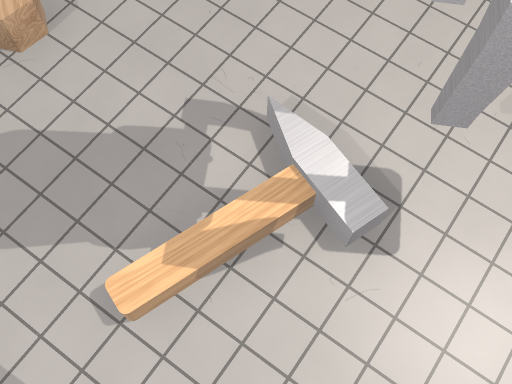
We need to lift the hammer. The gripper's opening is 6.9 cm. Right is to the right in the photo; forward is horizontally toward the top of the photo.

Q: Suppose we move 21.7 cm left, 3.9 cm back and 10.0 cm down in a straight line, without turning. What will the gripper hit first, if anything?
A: Nothing
